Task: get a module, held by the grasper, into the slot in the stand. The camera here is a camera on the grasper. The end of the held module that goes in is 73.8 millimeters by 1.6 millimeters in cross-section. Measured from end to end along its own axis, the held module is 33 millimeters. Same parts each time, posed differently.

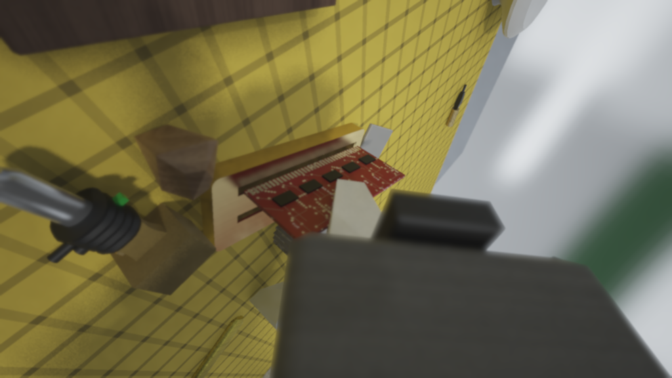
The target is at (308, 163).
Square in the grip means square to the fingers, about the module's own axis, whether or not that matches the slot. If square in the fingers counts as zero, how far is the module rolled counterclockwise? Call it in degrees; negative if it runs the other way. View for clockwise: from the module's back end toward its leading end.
-6
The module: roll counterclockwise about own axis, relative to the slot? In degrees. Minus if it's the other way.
0

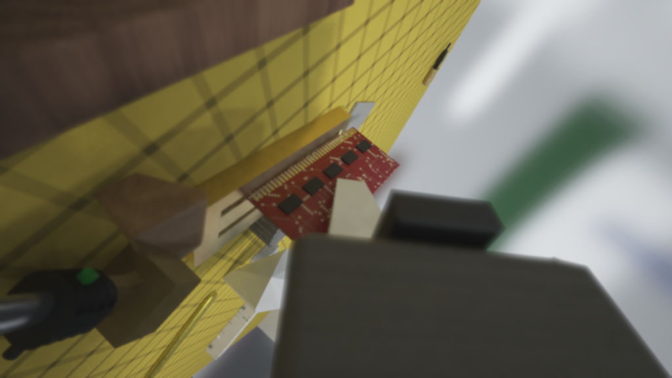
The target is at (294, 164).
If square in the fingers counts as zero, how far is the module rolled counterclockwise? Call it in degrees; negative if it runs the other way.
0
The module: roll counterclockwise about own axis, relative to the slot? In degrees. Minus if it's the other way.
0

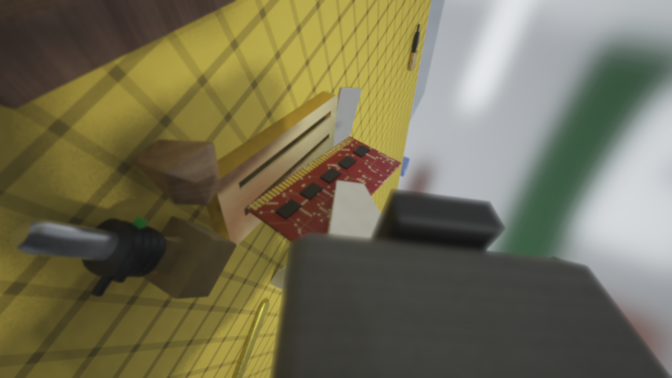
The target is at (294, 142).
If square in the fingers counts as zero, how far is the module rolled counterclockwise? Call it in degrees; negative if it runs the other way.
0
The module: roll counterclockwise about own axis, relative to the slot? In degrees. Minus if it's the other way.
-2

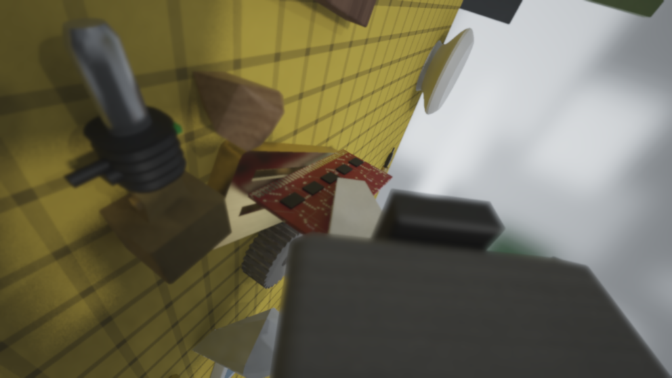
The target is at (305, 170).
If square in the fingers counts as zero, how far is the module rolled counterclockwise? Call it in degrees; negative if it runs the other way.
-13
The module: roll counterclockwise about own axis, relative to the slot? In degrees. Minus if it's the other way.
16

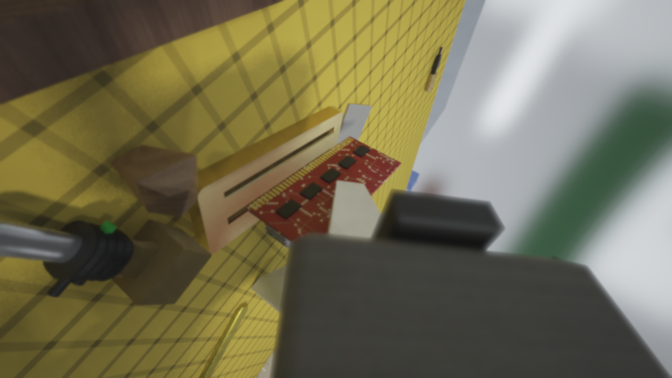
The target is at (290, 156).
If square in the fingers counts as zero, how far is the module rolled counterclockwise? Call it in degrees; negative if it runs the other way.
0
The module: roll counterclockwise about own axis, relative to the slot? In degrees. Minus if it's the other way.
0

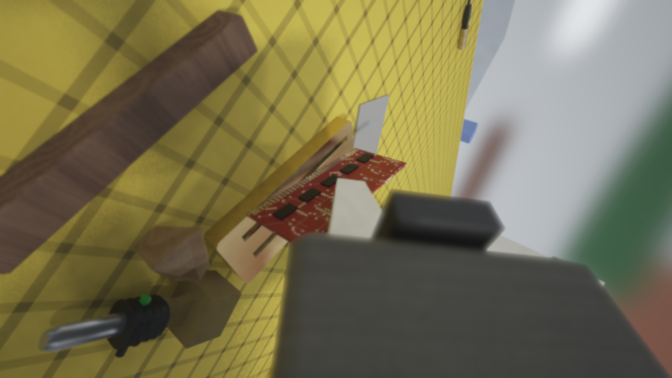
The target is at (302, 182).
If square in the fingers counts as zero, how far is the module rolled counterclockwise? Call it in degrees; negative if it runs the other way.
1
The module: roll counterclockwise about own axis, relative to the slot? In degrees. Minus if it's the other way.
-14

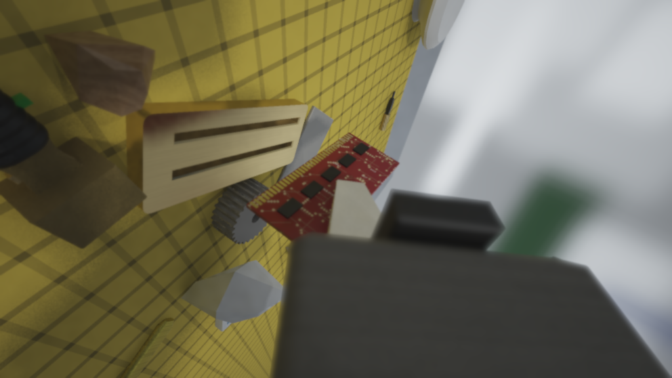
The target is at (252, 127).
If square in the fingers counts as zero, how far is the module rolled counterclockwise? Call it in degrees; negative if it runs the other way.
0
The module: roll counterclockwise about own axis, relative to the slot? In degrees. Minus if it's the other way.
16

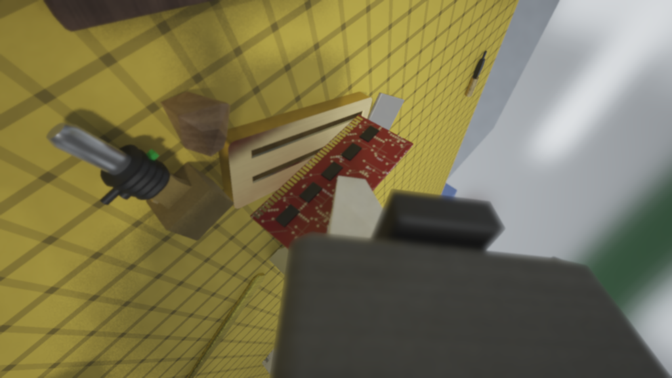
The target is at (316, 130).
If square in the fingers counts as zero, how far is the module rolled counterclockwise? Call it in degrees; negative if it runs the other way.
20
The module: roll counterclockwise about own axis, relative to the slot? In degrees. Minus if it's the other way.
20
